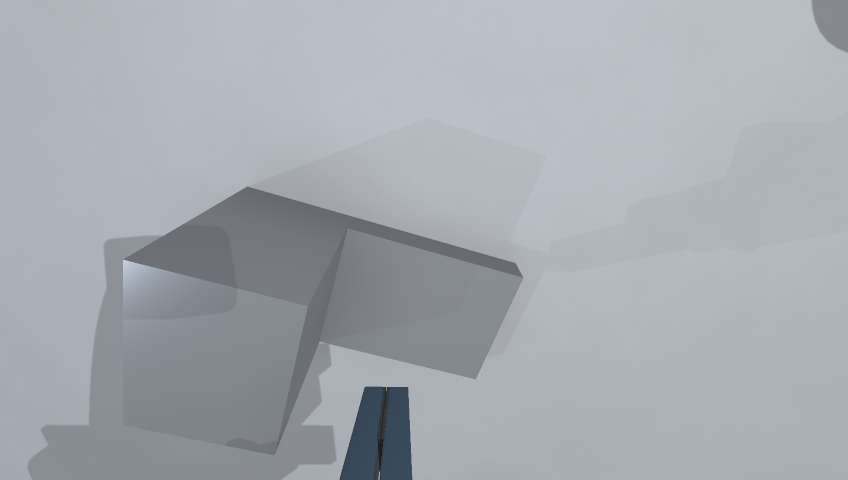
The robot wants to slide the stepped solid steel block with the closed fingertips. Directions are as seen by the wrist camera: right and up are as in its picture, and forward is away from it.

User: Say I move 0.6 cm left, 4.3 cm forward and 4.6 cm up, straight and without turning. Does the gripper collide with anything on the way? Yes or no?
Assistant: Yes

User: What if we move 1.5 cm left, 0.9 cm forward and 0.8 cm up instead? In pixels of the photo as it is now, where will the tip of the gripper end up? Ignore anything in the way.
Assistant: (345, 368)

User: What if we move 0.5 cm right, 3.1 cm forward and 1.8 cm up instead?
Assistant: (406, 322)
